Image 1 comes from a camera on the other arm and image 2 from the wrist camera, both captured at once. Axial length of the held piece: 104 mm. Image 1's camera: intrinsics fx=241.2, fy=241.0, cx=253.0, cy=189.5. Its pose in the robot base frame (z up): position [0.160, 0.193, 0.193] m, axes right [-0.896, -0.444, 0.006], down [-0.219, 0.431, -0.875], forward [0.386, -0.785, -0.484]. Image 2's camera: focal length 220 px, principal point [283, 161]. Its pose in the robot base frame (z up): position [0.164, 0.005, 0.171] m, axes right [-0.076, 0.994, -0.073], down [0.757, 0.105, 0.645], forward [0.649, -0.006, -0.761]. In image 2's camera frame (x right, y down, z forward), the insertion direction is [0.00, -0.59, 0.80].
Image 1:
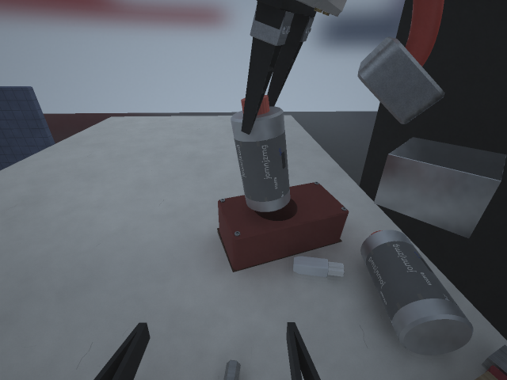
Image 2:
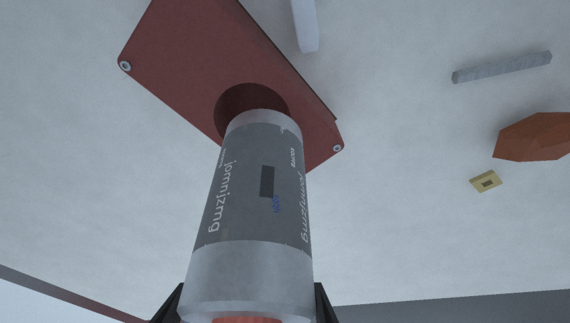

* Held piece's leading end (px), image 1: [268, 200]
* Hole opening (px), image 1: [274, 206]
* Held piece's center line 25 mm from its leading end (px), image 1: [265, 179]
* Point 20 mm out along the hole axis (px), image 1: [276, 191]
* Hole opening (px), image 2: [252, 122]
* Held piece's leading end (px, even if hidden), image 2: [264, 138]
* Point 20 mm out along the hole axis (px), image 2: [248, 137]
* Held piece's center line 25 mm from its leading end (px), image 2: [261, 169]
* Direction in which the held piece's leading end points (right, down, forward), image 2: [0.00, -0.74, 0.67]
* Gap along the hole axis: 11 mm
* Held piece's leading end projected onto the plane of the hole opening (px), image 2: [265, 130]
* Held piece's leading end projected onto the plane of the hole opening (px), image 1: [267, 208]

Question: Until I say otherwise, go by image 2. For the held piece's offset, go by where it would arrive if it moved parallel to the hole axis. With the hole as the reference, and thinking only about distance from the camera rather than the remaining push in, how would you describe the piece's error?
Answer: Further from the camera than the target

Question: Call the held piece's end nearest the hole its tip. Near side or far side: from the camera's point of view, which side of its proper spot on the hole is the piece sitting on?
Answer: Far side

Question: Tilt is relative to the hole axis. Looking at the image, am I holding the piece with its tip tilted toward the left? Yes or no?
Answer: Yes

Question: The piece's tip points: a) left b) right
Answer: a

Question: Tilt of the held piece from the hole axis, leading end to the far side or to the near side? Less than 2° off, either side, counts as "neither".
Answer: Near side

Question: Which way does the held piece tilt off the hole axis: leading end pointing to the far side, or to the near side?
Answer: Near side

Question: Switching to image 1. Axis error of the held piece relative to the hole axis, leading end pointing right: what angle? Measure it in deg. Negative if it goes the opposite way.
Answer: 11
